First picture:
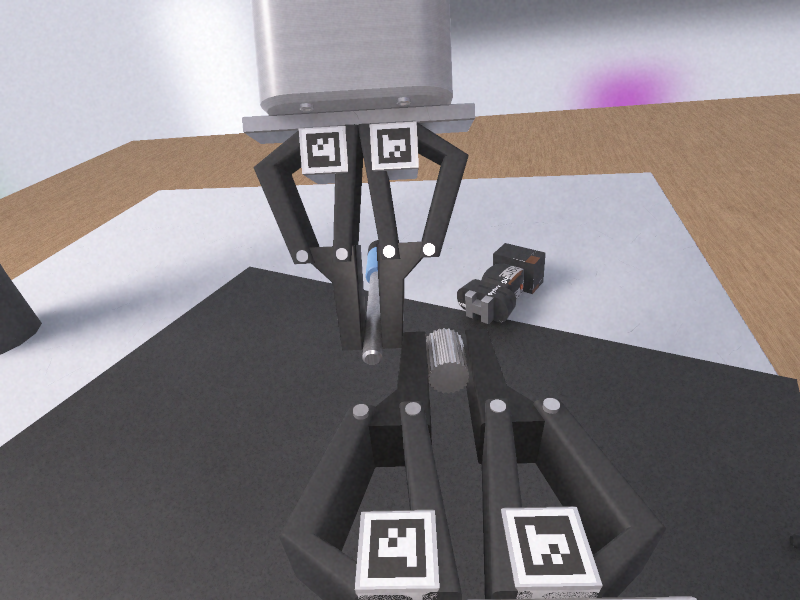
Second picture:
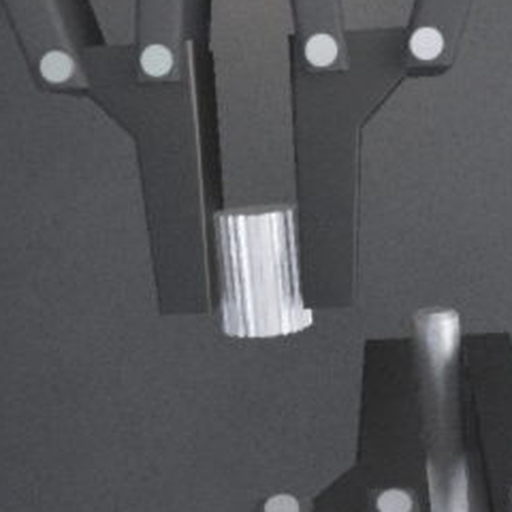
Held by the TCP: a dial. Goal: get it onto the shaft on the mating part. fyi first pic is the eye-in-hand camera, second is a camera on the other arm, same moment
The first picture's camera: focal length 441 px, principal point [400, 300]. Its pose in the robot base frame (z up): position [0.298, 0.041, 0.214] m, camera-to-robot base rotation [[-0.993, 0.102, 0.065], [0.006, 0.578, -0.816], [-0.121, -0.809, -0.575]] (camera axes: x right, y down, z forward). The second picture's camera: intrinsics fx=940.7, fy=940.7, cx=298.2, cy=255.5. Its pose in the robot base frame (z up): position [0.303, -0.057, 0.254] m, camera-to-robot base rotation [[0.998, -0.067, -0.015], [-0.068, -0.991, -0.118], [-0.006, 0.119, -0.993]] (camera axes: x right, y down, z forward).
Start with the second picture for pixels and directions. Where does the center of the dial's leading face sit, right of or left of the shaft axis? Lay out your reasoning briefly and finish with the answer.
Leading end at [267, 325], shaft at [434, 310]
Gap along the axis ≈ 0.4 mm
Pushed straight on, it lands at [267, 327]
Its miss has a component of 168.1 px left
Scale that way ≈ 6.04 px/mm
Offset = 168.1 / 6.04 = 27.8 mm
Final answer: left
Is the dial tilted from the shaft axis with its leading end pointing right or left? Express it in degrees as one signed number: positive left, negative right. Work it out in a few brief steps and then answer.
Leading end at [267, 325]
10 mm back along its center line: [261, 265]
If it were straight, that would be at [262, 265]
The difference has a component of 1.0 px left
At about 6.16 px/mm, that's 1.0 / 6.16 = 0.2 mm
Its rear end leans asin(0.2 / 10) = 1° that way, so its leading end points right
Final answer: -1
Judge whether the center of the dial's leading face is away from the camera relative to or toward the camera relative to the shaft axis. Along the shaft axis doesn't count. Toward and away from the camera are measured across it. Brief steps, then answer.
The second picture: leading end at [267, 325], shaft at [434, 310]
The first picture: leading end at [443, 343], shaft at [372, 359]
Let g be the gap along the axis, d the offset away from the second picture's camera, and s the offset to the right in the second picture
s ≈ -27.8 mm
In the second picture it looks -1.3 mm out along the axis: 0.98 g + 0.2 d + 0.02 s = -1.3
In the first picture it looks -7.6 mm out along the axis: 0.67 g + 0.73 d + 0.13 s = -7.6
Solving: g = 0.4 mm, d = -5.9 mm
Final answer: toward
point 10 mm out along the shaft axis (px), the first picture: [371, 377]
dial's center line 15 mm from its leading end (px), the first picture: [447, 370]
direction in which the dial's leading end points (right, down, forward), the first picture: [-0.02, -0.54, 0.84]
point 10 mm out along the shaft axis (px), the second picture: [431, 251]
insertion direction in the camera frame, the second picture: [0.07, 0.99, 0.14]
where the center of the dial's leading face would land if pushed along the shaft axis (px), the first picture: [443, 342]
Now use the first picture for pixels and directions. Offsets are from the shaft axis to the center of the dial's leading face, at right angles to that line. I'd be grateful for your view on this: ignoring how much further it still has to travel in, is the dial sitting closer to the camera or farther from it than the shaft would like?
closer
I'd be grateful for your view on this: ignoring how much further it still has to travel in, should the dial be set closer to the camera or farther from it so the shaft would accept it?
farther
